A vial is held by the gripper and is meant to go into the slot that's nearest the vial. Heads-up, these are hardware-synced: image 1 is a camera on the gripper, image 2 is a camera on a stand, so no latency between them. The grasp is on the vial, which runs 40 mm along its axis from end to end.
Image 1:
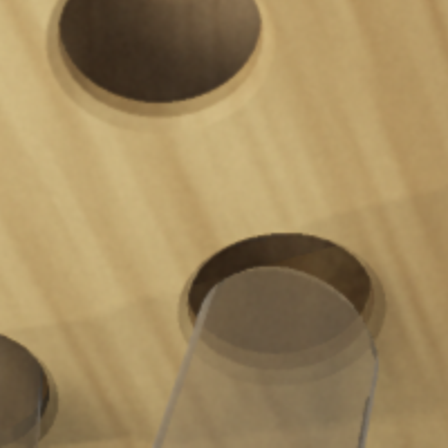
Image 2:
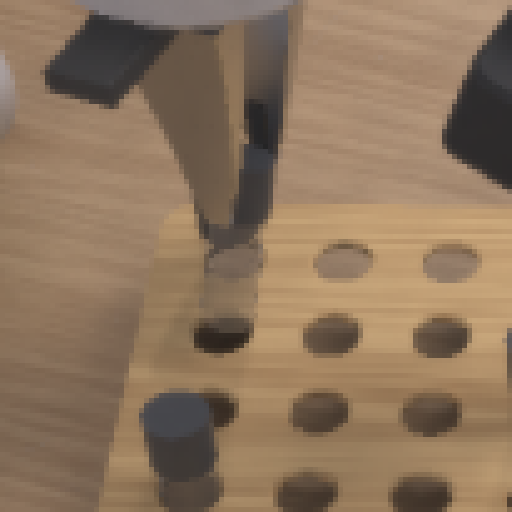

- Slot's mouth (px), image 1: (281, 311)
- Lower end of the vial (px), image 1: (289, 334)
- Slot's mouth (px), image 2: (221, 332)
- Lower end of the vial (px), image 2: (227, 321)
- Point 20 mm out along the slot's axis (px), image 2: (208, 263)
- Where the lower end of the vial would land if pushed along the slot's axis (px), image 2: (230, 334)
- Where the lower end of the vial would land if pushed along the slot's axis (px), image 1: (283, 287)
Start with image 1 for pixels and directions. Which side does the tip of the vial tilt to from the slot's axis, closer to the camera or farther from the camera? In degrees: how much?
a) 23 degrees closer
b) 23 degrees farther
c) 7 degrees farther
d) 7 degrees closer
c
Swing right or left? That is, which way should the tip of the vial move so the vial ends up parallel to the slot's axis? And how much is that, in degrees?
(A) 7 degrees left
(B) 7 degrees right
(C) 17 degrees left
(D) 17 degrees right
C
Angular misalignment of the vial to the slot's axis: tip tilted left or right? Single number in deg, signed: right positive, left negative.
17
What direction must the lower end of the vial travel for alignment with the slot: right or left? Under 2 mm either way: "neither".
neither
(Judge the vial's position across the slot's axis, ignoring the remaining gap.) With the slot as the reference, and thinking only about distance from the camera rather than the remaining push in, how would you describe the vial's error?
Closer to the camera than the target
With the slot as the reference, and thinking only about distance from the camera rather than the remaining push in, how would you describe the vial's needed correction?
Further from the camera
